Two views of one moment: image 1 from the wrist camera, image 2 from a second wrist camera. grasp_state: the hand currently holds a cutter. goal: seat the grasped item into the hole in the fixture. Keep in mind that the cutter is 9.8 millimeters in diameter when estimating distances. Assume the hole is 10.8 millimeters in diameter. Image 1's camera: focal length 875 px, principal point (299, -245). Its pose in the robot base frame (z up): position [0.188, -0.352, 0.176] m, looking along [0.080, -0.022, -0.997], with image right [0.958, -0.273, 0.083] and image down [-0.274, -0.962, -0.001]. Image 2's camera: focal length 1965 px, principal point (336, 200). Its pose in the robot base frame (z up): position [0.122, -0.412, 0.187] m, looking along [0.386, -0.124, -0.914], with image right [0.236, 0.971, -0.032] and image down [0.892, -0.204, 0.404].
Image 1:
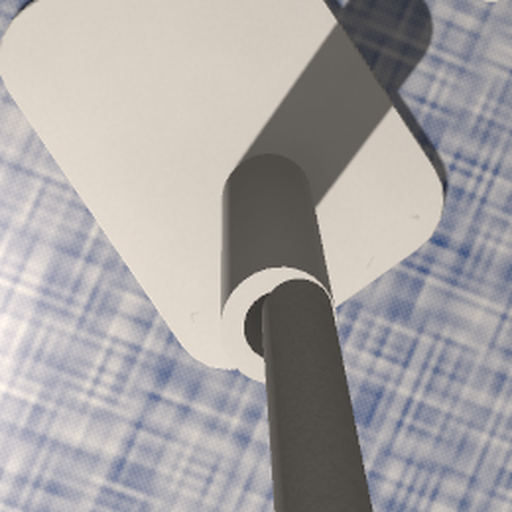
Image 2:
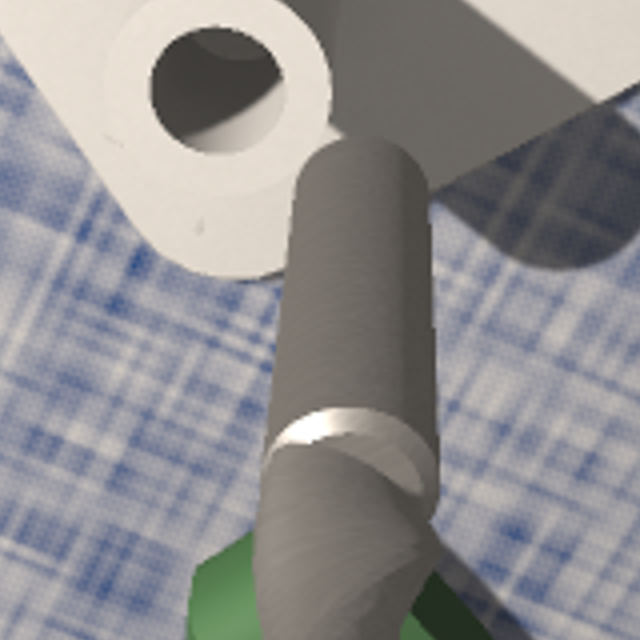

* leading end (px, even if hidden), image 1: (296, 310)
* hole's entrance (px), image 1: (278, 325)
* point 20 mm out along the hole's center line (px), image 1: (287, 423)
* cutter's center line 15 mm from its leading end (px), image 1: (306, 387)
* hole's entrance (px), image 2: (217, 91)
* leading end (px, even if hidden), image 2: (361, 193)
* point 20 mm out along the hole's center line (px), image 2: (192, 193)
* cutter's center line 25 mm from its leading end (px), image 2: (355, 359)
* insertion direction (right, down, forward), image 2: [0.03, -0.40, 0.91]
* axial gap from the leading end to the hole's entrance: 15 mm
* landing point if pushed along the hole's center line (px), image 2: (365, 117)
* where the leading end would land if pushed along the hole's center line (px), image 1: (288, 248)
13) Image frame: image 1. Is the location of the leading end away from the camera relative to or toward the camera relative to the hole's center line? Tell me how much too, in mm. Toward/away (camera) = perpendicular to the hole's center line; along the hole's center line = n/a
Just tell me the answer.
toward, 12 mm
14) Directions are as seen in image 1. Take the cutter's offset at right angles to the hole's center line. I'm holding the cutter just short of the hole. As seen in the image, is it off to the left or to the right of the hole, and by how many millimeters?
To the right, 3 mm
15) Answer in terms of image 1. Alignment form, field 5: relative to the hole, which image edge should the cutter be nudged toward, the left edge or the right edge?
Left edge
